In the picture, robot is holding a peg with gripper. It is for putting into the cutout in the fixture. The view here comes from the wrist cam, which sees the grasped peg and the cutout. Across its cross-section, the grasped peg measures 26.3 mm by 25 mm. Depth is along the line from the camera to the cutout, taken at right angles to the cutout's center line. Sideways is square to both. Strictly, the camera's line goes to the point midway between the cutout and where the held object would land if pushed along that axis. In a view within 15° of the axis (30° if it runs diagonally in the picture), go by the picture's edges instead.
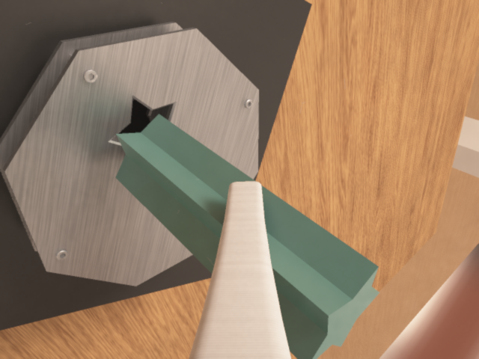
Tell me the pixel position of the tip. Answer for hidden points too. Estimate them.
(145, 150)
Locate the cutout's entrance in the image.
(148, 131)
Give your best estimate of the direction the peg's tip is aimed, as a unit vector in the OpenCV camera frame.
[-0.66, -0.48, 0.59]
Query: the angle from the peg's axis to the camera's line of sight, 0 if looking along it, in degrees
40.5 degrees
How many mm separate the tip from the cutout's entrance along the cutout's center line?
8.2 mm
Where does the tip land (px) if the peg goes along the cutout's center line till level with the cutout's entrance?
(134, 142)
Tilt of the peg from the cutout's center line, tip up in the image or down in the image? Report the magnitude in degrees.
Up, 2.0 degrees
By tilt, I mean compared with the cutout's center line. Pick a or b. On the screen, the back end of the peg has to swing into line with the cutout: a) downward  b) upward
b
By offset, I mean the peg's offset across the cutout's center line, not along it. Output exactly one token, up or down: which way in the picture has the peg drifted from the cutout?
down
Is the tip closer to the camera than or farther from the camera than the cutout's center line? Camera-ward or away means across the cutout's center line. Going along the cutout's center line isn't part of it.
Closer
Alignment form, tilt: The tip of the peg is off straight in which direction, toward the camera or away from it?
The tip is off straight by 4.4° toward the camera.
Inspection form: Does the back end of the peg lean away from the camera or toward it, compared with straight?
The back end leans 4.4° away from the camera.
